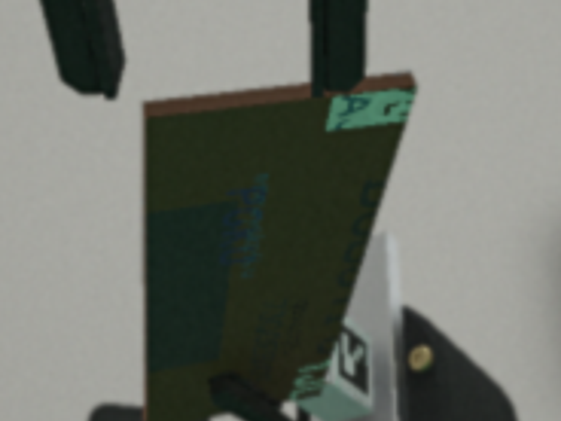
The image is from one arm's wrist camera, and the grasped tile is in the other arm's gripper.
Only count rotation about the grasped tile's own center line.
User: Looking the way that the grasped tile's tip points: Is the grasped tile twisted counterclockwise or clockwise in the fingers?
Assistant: Clockwise
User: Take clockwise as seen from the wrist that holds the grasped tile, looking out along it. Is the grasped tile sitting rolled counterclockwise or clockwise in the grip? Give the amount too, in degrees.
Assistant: Clockwise, 16°
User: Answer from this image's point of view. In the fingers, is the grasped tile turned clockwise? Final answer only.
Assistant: No
